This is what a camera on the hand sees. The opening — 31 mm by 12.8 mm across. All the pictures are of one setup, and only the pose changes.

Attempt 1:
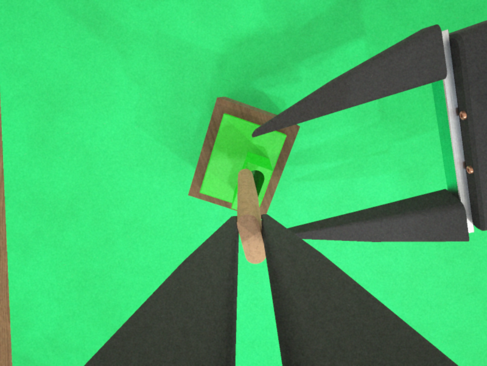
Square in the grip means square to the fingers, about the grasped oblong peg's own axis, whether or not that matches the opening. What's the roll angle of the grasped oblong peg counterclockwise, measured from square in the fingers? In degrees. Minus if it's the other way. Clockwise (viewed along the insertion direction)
10
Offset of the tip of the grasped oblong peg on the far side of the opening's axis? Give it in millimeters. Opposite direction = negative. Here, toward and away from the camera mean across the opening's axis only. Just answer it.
-2.6
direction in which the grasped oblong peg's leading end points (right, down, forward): [-0.02, -0.35, 0.94]
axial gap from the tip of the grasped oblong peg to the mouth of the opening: 2.1 mm

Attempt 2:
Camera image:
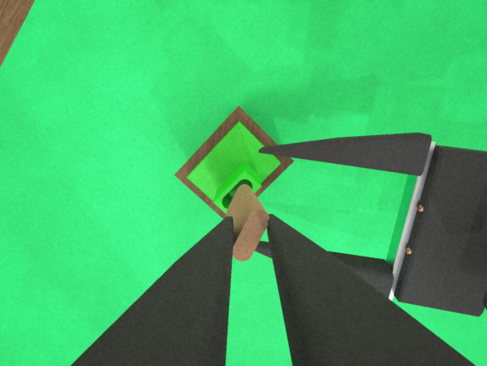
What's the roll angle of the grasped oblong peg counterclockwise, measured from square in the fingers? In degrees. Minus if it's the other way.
-30
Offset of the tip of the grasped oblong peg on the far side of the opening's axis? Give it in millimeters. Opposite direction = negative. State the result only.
-1.6
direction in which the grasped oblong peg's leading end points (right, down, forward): [-0.11, -0.17, 0.98]
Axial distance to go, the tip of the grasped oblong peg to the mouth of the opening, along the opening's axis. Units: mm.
Unclear from this far: roughly 13 to 39 mm. A closer look would settle it.

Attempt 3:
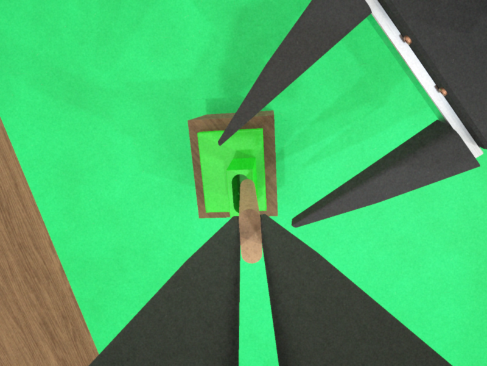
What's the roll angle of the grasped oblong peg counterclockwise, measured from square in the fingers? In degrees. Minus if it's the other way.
0
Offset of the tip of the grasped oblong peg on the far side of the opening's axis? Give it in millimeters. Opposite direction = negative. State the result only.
1.0
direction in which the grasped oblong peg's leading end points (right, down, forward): [-0.01, -0.21, 0.98]
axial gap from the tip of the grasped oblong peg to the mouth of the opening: 1.4 mm
